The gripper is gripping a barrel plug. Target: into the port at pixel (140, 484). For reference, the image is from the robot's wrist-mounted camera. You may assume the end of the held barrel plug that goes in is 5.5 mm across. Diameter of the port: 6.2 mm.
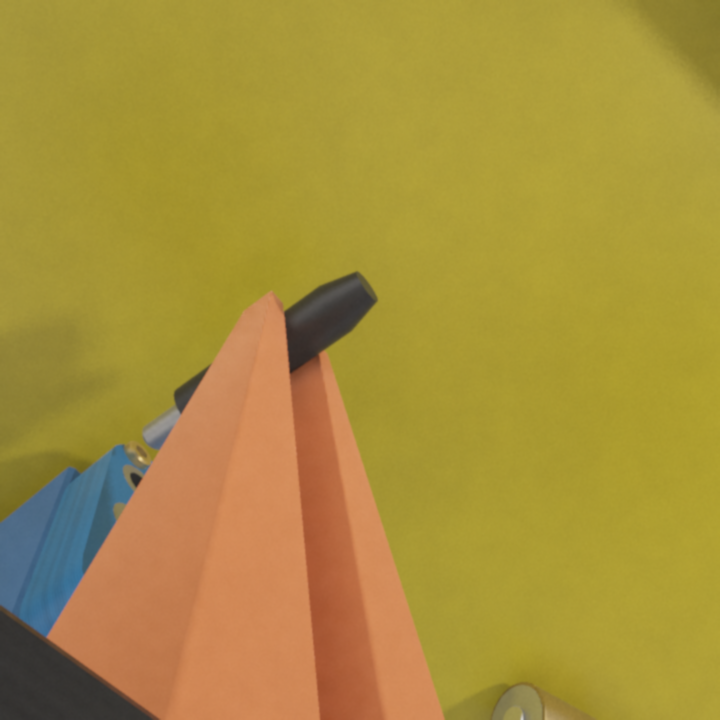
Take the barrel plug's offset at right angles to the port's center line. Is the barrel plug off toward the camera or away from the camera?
toward the camera
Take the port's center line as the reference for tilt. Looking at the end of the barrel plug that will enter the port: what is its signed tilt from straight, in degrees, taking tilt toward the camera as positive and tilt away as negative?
-11°
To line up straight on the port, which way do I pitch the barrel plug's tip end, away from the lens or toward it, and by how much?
Toward the lens, 11°
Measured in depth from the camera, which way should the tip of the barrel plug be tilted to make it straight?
Toward the camera
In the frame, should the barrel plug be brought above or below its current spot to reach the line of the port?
Below
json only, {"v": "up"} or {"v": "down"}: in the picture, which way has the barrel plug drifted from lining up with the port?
{"v": "up"}
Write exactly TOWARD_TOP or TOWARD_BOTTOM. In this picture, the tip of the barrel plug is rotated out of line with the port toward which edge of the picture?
TOWARD_TOP
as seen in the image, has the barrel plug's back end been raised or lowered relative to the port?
it's been lowered.
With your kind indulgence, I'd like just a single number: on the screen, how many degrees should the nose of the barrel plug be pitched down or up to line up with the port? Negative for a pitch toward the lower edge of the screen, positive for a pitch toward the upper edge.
-4°
